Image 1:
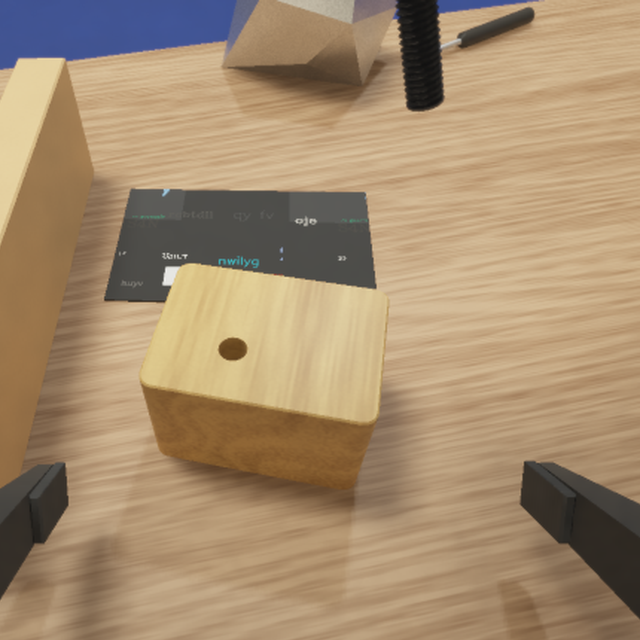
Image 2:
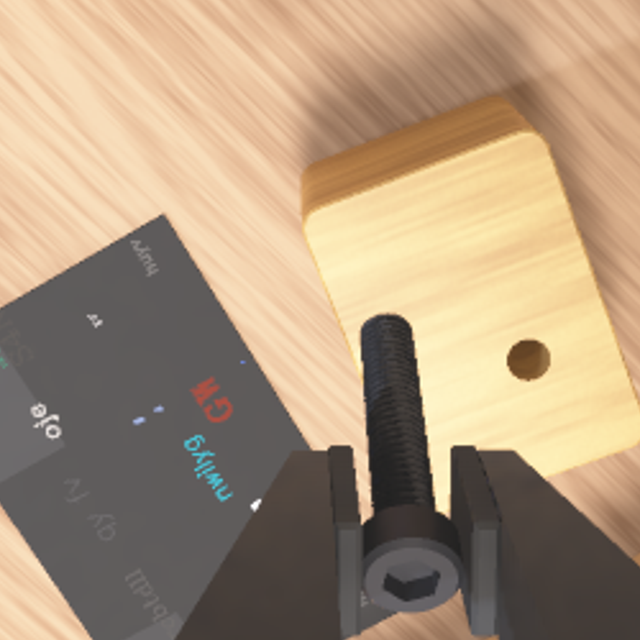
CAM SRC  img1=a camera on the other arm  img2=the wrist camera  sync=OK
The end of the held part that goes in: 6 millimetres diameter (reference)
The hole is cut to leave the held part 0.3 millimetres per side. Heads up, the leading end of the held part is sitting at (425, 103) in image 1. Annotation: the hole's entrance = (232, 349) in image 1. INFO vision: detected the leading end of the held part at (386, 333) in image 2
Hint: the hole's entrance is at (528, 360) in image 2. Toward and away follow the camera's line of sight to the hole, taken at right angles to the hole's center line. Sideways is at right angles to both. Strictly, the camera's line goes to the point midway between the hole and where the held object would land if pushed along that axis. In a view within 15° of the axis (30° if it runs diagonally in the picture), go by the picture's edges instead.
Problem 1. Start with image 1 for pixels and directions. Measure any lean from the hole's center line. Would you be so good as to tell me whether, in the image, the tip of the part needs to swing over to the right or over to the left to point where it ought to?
It needs to swing 17° over to the left.
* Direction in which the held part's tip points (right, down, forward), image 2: [0.02, -0.53, 0.85]
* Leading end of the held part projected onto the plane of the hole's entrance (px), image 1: (370, 315)
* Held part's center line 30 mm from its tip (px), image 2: (406, 535)
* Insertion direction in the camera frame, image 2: [0.02, -0.22, 0.97]
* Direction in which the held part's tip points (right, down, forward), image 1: [0.30, 0.69, 0.66]
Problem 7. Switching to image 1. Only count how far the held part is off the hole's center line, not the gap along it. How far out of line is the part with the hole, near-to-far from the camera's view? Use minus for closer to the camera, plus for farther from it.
+14.0 mm
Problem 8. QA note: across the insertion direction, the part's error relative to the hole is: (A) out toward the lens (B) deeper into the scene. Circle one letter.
B
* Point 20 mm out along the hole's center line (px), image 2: (553, 409)
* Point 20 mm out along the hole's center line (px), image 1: (230, 289)
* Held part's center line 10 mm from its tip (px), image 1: (419, 38)
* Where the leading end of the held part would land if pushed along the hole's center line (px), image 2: (361, 219)
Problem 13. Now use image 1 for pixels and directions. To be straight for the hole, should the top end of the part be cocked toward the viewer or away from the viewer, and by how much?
Toward the viewer, 8°
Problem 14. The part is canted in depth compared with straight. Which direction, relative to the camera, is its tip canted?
Toward the camera
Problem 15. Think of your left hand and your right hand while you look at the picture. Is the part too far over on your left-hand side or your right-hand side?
It's too far over on the right-hand side.
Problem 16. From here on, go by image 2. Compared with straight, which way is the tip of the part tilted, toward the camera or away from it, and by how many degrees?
Toward the camera, 18°
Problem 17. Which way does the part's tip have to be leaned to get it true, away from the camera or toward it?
Away
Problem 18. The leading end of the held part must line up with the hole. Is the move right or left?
Right
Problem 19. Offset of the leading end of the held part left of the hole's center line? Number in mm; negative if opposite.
15.4
